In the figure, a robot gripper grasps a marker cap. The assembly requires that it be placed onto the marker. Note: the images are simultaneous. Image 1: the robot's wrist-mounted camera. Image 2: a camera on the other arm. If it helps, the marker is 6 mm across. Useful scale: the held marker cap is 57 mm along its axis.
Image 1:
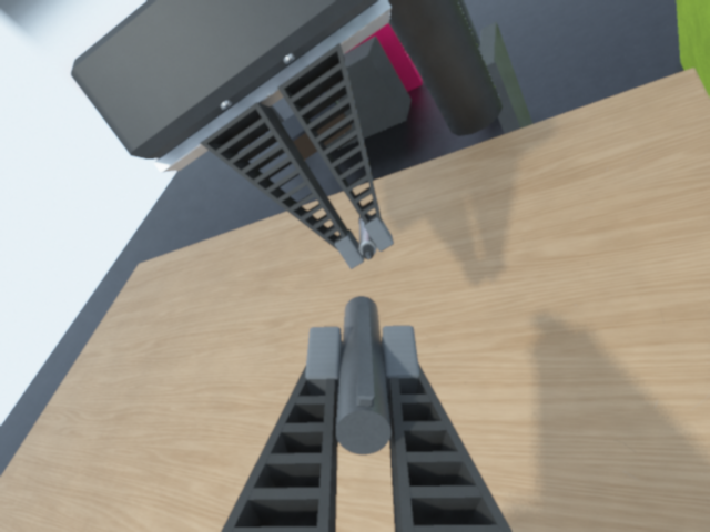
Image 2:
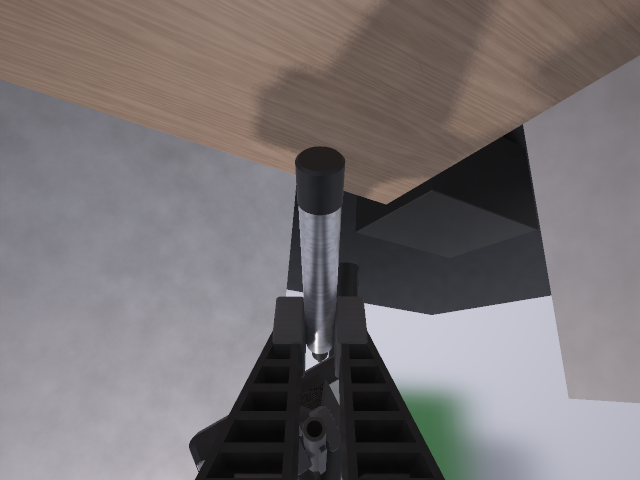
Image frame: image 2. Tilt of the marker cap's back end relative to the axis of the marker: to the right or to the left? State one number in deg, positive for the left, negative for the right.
0

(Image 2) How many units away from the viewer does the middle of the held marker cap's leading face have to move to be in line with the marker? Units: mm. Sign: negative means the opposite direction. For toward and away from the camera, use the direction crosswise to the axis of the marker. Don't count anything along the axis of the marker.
3.4

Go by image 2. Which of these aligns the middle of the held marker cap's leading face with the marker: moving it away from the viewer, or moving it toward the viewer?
away

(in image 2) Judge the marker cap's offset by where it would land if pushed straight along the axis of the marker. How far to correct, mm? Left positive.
-2.6 mm

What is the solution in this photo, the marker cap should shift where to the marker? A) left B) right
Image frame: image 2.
B
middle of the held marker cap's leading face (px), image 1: (361,310)
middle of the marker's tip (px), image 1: (368,257)
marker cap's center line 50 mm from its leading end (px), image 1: (363,410)
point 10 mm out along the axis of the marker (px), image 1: (369,264)
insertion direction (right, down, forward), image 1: [0.01, -0.33, 0.94]
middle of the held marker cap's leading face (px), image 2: (314,428)
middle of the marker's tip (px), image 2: (319,360)
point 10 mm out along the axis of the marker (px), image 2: (319,372)
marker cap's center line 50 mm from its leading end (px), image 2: (315,457)
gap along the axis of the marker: 62.3 mm
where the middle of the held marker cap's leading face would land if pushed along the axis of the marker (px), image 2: (312,369)
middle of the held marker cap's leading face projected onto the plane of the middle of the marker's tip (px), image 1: (360,254)
